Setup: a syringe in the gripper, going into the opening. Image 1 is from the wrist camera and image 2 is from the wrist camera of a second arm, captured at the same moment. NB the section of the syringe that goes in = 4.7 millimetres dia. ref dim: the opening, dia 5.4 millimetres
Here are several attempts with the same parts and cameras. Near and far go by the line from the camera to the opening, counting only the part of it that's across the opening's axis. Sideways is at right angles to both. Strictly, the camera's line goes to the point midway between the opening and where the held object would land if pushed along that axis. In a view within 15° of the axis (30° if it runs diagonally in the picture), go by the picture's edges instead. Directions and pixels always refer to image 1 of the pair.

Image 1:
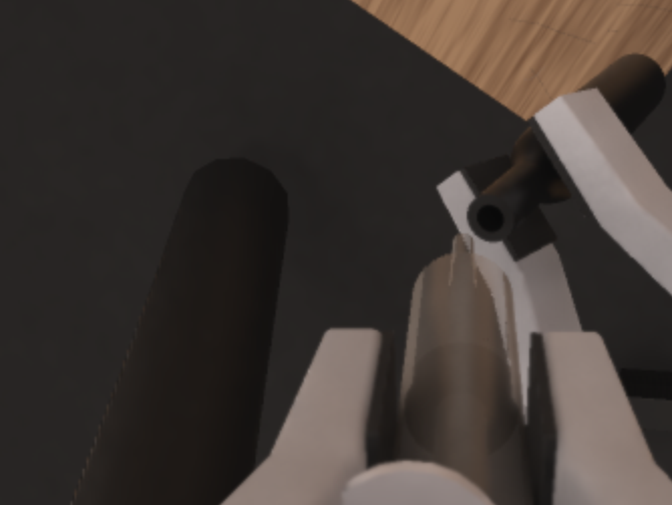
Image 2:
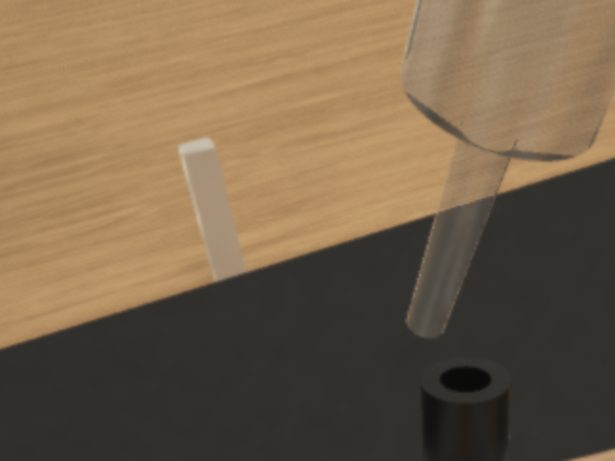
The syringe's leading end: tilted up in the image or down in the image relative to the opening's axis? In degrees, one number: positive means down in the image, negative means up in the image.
0

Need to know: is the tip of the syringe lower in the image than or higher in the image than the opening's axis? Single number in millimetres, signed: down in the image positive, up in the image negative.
3

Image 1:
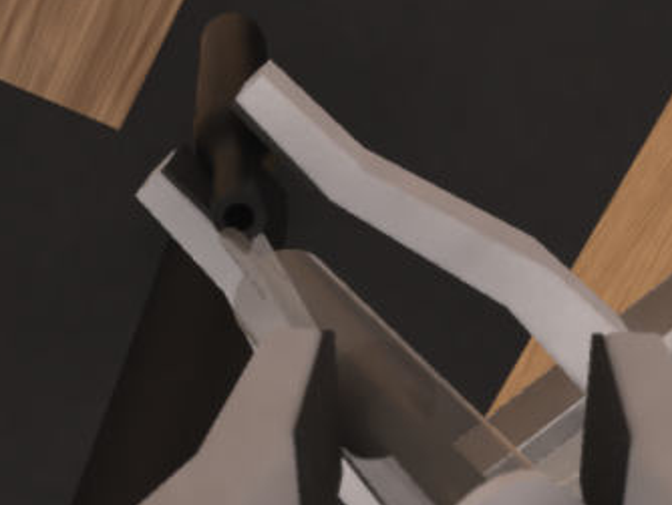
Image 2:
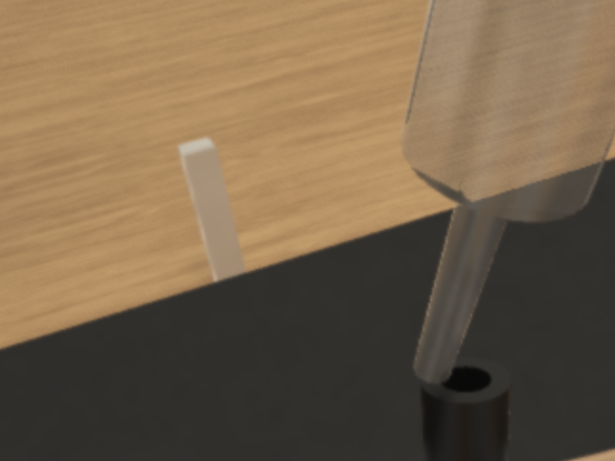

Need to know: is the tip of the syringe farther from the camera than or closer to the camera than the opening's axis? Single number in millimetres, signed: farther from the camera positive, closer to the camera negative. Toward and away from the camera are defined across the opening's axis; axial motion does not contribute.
3

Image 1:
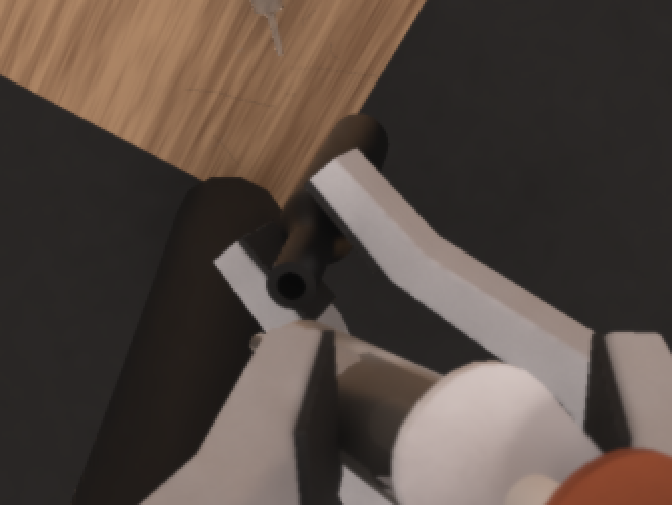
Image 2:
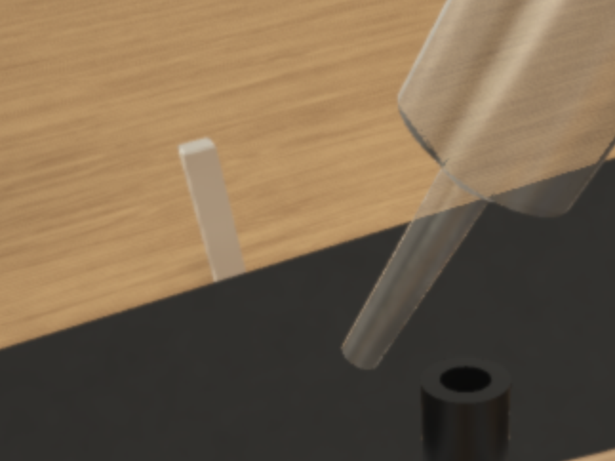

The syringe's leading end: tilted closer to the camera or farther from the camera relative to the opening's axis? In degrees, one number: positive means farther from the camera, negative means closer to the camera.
25

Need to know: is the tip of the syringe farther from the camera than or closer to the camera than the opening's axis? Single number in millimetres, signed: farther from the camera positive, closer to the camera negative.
11

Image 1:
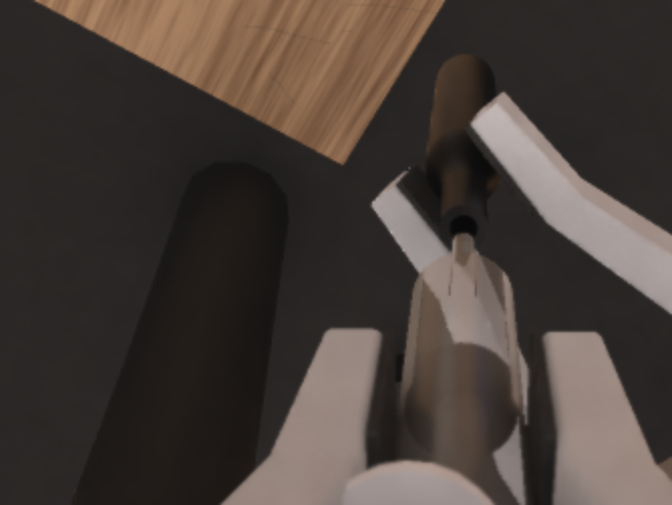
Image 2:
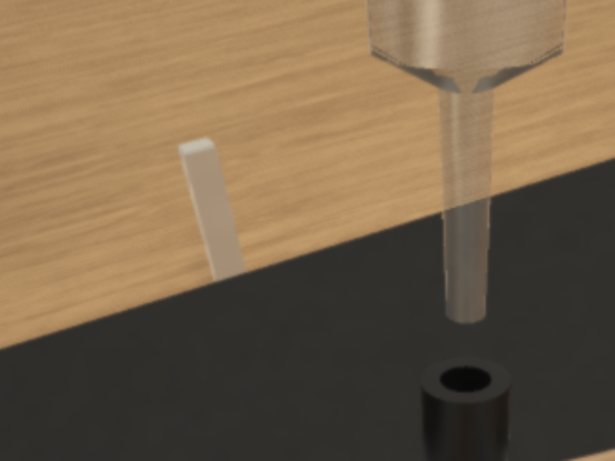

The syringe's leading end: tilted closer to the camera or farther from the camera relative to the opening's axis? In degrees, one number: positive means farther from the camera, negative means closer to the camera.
0

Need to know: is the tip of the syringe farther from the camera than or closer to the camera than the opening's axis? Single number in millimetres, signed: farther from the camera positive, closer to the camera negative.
0

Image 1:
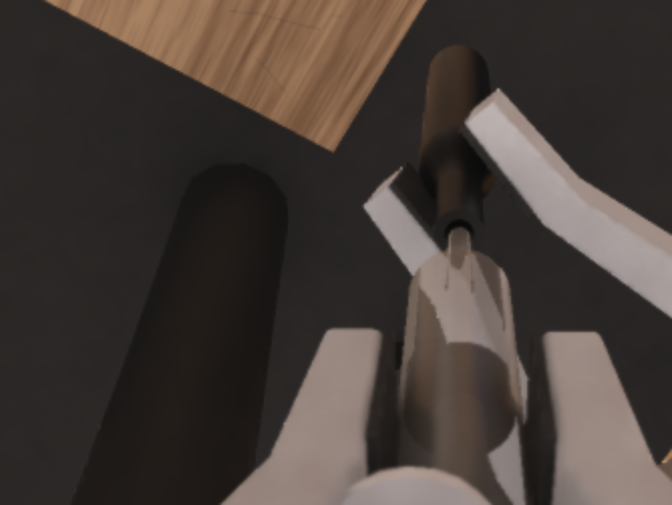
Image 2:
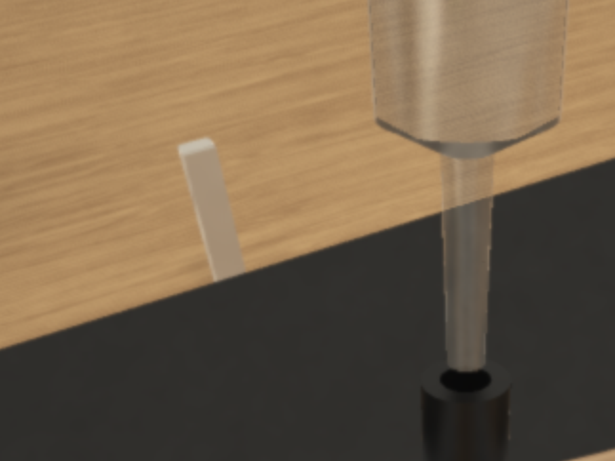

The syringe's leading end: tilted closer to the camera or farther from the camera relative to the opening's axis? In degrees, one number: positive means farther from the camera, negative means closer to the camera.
0

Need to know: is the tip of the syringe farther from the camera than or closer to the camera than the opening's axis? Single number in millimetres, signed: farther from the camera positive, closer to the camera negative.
0

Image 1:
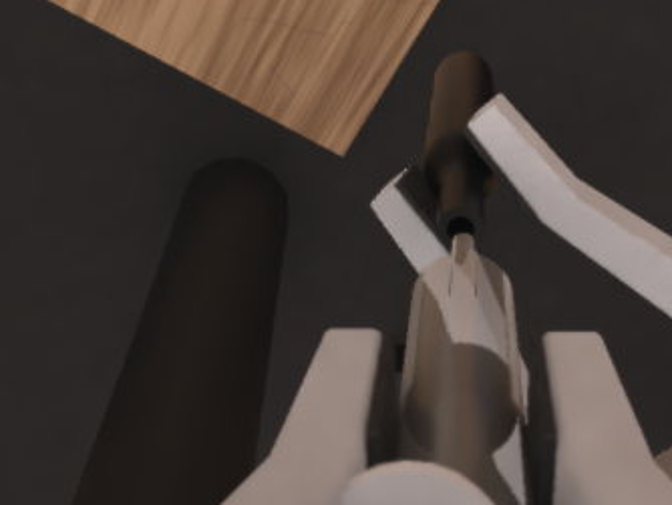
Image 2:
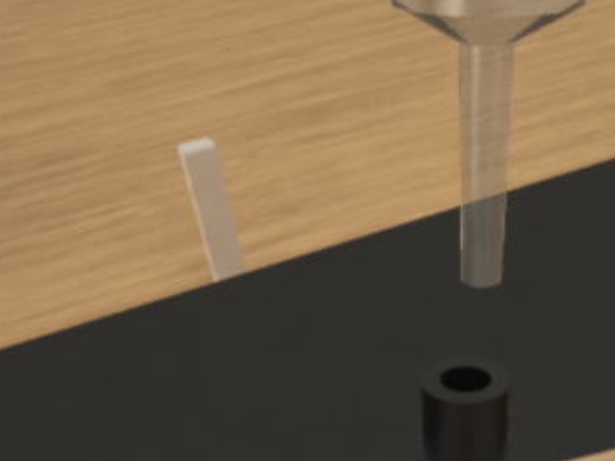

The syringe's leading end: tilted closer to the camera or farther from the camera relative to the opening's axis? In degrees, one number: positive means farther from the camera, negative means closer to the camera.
1

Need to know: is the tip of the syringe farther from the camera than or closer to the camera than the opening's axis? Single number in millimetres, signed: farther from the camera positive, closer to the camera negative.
-2
